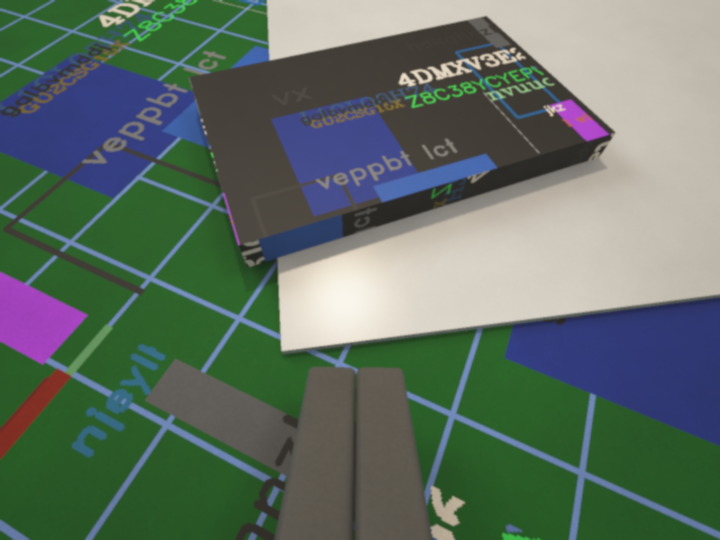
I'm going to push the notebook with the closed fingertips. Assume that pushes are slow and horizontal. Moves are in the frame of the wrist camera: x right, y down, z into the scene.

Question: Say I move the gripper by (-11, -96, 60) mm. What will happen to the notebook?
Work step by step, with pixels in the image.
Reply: The push goes from (355, 391) to (329, 104).
In the image, it goes mostly up.
The center of mass is at (390, 116).
The push's line passes left of the center of mass.
Pushing up, left of the center of mass, turns it clockwise.
Answer: It slides, and turns clockwise by about 35° (seen from above).
